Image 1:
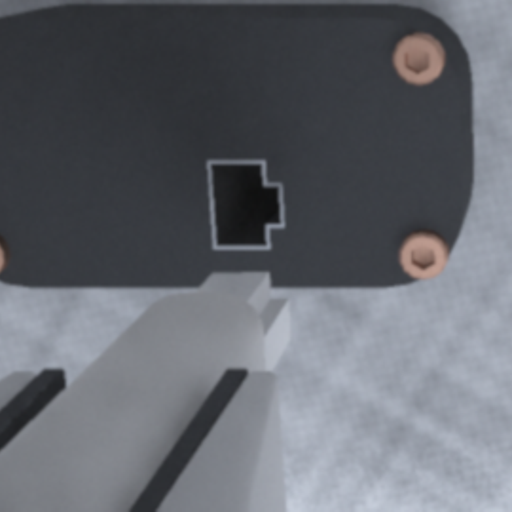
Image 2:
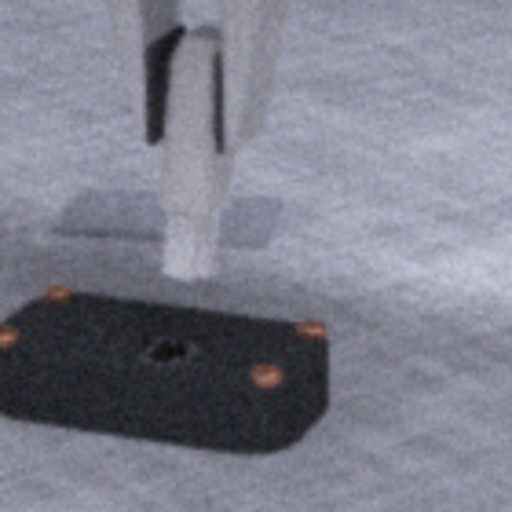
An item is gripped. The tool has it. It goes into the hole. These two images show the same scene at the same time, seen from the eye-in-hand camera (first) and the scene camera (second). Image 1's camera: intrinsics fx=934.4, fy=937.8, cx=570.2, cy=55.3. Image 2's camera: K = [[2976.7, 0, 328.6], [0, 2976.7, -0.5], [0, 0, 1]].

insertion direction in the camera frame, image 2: [0.00, 0.96, 0.27]
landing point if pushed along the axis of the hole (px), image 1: (297, 249)
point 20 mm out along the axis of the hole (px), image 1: (181, 259)
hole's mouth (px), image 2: (166, 352)
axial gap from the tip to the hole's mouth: 22.4 mm
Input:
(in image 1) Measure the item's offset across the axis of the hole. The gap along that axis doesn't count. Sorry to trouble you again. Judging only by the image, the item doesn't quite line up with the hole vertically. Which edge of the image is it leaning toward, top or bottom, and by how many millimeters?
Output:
Bottom, 6.5 mm
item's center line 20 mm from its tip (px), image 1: (188, 395)
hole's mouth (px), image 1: (239, 205)
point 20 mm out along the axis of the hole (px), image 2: (165, 267)
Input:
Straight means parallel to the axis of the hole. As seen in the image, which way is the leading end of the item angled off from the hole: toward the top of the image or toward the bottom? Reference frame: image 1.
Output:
bottom
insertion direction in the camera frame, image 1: [0.00, -0.17, 0.99]
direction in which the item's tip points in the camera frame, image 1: [-0.08, -0.09, 0.99]
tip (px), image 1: (243, 319)
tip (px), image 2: (187, 271)
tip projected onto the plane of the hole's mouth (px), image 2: (188, 367)
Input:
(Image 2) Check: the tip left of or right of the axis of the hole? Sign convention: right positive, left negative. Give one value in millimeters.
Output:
+4.7
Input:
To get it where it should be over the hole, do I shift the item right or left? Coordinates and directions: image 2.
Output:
left
